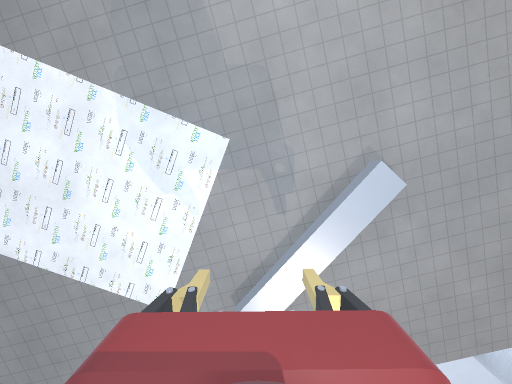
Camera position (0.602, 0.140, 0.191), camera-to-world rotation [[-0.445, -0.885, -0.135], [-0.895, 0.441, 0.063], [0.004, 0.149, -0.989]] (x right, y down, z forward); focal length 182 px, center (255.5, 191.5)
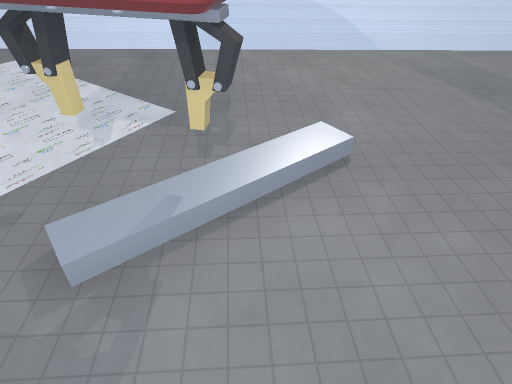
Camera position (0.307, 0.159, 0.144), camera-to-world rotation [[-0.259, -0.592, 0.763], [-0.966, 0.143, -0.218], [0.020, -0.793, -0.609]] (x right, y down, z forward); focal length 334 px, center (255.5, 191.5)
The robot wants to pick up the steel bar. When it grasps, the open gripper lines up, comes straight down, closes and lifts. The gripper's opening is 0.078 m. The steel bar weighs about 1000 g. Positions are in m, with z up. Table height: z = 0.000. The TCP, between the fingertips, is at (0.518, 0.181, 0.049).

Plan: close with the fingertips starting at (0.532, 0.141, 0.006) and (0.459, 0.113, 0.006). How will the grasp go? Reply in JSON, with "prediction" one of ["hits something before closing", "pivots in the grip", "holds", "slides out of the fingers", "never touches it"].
{"prediction": "holds"}
